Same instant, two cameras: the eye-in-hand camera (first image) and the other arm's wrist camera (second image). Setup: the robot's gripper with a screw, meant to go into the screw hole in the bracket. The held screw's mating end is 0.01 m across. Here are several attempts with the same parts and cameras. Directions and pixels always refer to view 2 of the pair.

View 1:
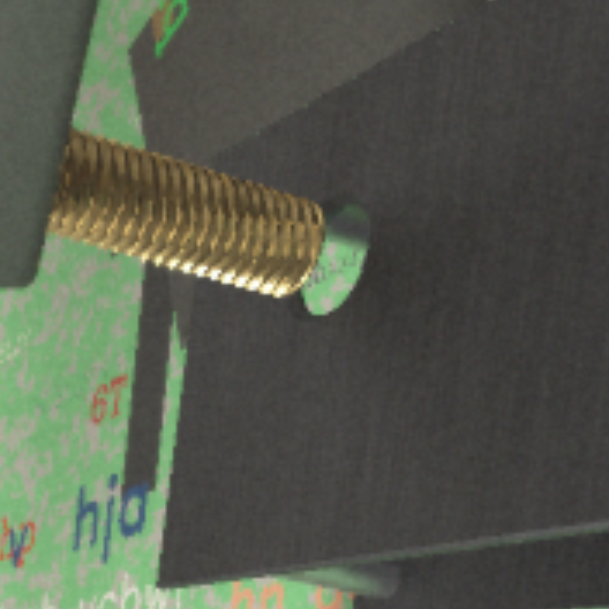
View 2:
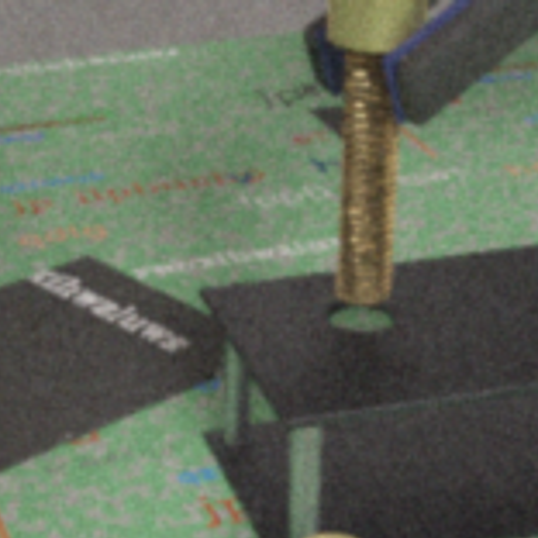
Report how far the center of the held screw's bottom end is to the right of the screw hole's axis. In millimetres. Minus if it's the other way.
0.0
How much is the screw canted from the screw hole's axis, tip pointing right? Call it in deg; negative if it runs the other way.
0
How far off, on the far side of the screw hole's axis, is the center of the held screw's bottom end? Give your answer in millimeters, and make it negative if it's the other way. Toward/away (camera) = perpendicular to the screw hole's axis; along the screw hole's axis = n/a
0.0
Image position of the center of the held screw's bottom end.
[362, 293]
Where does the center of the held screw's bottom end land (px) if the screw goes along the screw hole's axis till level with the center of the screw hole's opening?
[361, 314]

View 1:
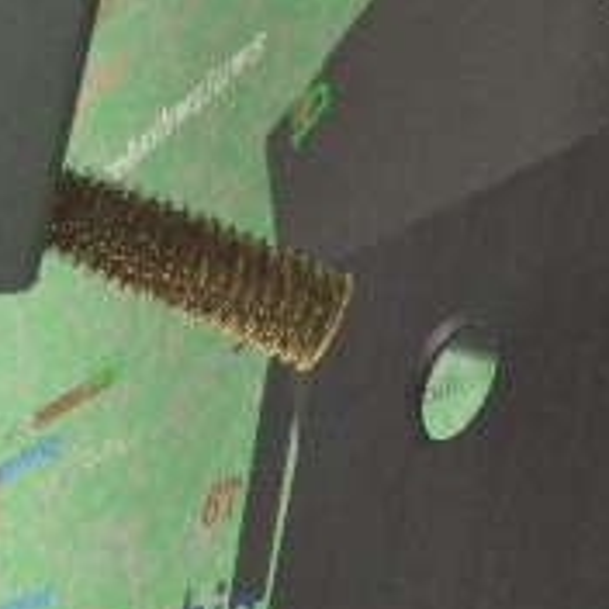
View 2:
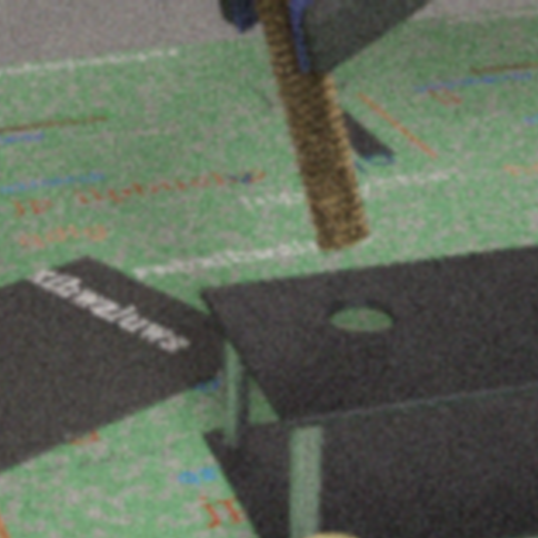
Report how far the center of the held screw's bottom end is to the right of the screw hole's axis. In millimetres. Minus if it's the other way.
-3.7
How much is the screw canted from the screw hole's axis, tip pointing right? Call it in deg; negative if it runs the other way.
17
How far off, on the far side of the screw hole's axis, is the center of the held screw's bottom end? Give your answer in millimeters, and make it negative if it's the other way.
1.7
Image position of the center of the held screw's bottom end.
[343, 242]
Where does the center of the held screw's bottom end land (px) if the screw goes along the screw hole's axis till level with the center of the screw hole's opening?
[341, 309]
